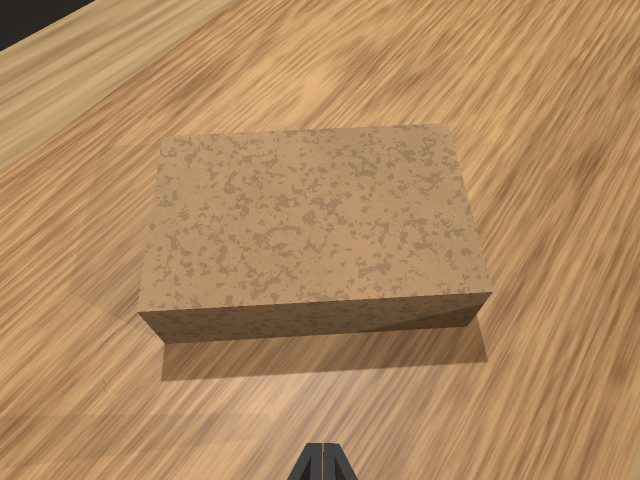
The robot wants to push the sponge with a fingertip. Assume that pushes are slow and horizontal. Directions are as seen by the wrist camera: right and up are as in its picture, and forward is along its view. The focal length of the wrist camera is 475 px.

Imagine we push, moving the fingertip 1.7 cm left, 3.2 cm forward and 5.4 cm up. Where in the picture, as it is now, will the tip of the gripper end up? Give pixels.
[271, 246]

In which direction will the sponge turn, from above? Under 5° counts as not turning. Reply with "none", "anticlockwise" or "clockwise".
clockwise

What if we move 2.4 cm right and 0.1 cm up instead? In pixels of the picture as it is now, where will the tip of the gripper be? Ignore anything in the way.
[413, 449]
